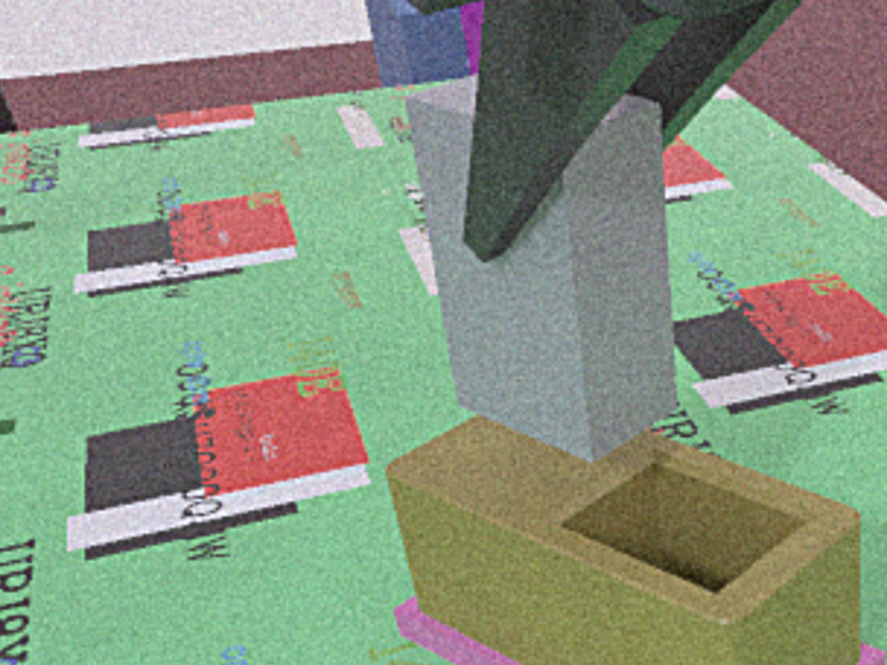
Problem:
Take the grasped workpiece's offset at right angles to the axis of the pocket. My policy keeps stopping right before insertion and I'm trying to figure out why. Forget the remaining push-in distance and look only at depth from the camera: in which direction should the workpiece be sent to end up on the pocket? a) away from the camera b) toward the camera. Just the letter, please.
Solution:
b

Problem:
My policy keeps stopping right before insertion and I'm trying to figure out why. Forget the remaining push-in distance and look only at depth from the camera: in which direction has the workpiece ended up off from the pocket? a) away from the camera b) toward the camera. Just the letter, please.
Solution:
a

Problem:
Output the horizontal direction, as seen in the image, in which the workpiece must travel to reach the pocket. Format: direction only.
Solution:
right
